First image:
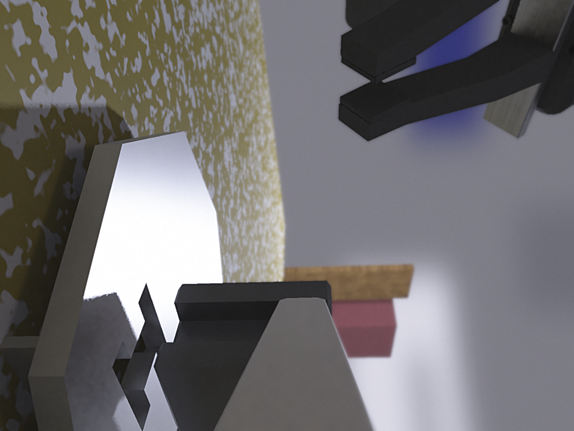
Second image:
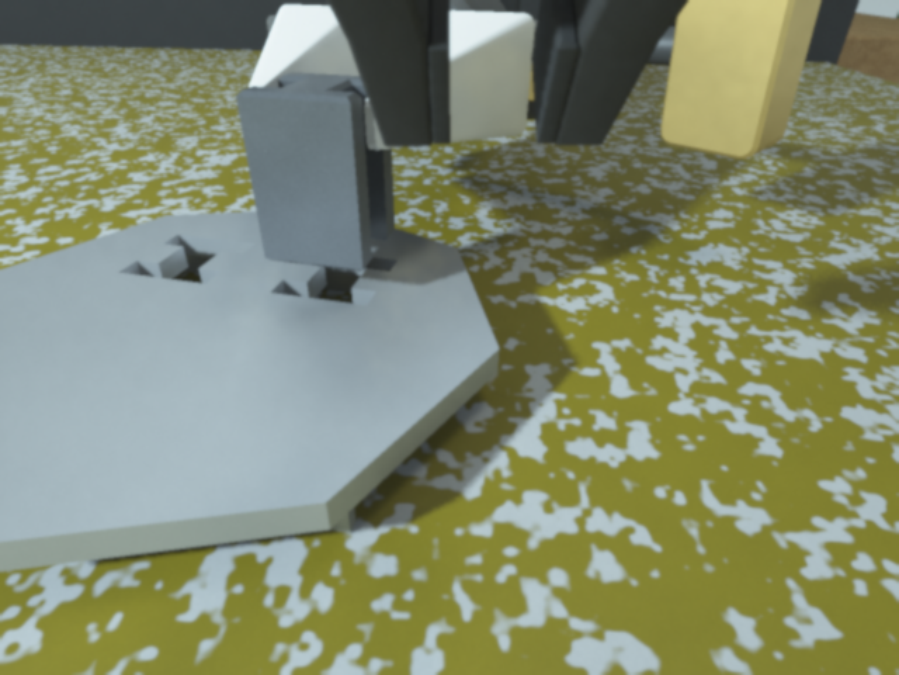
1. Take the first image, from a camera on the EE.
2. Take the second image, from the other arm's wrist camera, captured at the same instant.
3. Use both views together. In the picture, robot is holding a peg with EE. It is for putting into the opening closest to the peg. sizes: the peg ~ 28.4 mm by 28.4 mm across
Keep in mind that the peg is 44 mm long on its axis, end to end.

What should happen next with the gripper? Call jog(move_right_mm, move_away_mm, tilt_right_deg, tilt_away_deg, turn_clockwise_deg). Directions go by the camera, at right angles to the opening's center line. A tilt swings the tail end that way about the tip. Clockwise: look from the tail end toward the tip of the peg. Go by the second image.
jog(0.1, -0.2, 0, 0, 0)
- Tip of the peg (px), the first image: (176, 355)
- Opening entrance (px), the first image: (144, 355)
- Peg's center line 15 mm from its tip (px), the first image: (229, 355)
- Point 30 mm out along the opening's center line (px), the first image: (249, 353)
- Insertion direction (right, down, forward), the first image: [-1.00, 0.03, 0.07]
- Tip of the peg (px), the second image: (333, 246)
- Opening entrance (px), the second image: (337, 275)
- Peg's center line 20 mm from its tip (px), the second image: (326, 178)
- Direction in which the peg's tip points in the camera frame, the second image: [-0.02, 0.83, 0.56]
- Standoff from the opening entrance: 9 mm
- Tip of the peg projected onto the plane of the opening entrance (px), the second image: (337, 275)
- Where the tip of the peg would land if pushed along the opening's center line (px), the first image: (144, 356)
